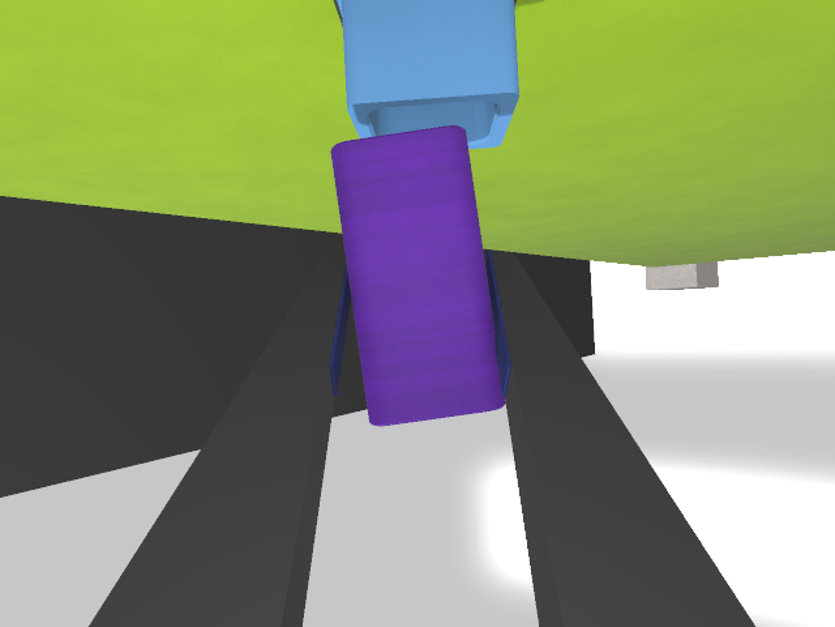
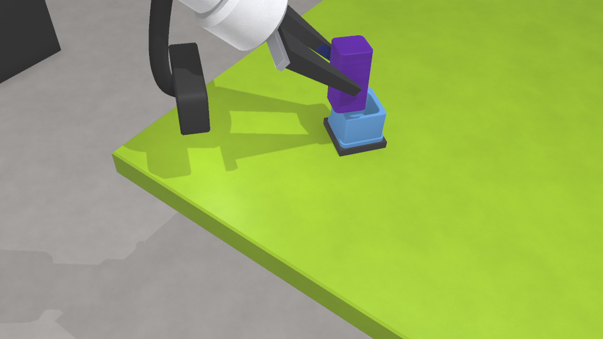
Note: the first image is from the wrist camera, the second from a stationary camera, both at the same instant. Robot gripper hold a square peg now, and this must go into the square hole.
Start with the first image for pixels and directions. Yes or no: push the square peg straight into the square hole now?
No. Swing the square peg's rear end 5° to the left, pivoting on its leading end. Turn it 3° anticlockwise, as seen from its rear end. Shift the square peg 8.7 mm to the right and 17.7 mm away from the viewer. Then push it straight in.
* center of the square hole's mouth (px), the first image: [433, 128]
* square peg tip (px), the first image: [399, 153]
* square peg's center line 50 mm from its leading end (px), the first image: [430, 367]
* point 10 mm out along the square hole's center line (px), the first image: [435, 166]
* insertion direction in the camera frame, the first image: [-0.05, -1.00, 0.01]
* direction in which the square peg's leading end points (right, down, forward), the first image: [-0.14, -0.99, 0.01]
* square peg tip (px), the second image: [345, 102]
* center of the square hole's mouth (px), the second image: [359, 103]
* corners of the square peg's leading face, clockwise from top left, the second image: [326, 96], [355, 92], [365, 109], [336, 113]
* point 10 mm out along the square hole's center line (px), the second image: [360, 95]
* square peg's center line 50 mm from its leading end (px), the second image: [351, 54]
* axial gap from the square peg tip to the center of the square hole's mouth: 11.4 mm
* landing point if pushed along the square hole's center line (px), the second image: [344, 112]
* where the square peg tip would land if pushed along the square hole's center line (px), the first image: [396, 104]
